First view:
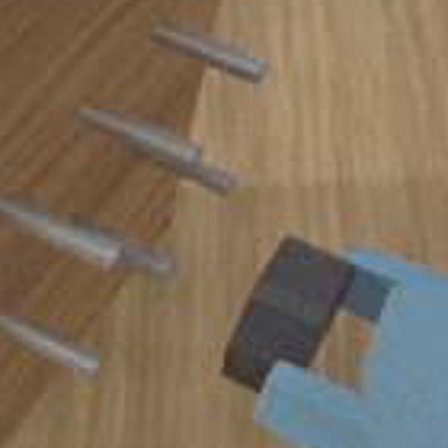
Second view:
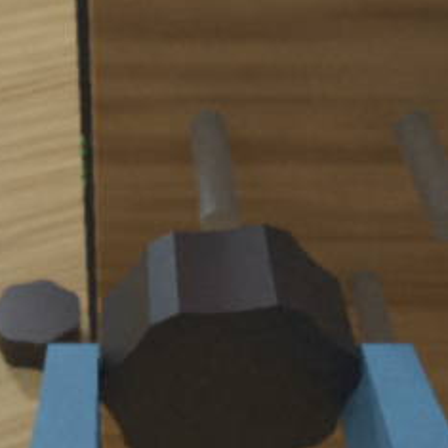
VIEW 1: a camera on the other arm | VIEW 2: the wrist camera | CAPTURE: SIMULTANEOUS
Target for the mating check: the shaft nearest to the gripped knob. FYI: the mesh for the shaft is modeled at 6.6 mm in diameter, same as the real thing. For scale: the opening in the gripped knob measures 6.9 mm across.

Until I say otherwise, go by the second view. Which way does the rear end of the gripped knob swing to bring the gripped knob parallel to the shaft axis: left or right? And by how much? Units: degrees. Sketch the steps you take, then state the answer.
Leading end at (219, 316)
10 mm back along its center line: (225, 374)
If it were straight, that would be at (225, 374)
The difference has a component of 0.0 px left
At about 8.28 px/mm, that's 0.0 / 8.28 = 0.0 mm
Its rear end leans asin(0.0 / 10) = 0° that way
Answer: 0°
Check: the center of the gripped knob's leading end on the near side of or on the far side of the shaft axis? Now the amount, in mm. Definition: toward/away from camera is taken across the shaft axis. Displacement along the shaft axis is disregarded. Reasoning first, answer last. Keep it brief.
The second view: leading end at (219, 316), shaft at (220, 225)
The first view: leading end at (256, 304), shaft at (118, 259)
Let g be the gap along the axis, d the offset away from the second view's camera, and s the offset to the right in the second view
s ≈ -1.9 mm
In the second view it looks 11.4 mm out along the axis: 0.62 g + 0.79 d + 0.01 s = 11.4
In the first view it looks 28.4 mm out along the axis: 0.97 g + 0.21 d + 0.13 s = 28.4
Solving: g = 31.8 mm, d = -10.5 mm
Answer: near side, 10.5 mm
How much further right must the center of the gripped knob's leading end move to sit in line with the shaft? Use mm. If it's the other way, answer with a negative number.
+1.9
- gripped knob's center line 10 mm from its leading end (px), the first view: (303, 326)
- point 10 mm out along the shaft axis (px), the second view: (226, 265)
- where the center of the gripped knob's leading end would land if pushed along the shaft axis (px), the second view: (202, 173)
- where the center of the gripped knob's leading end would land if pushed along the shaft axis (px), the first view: (115, 237)
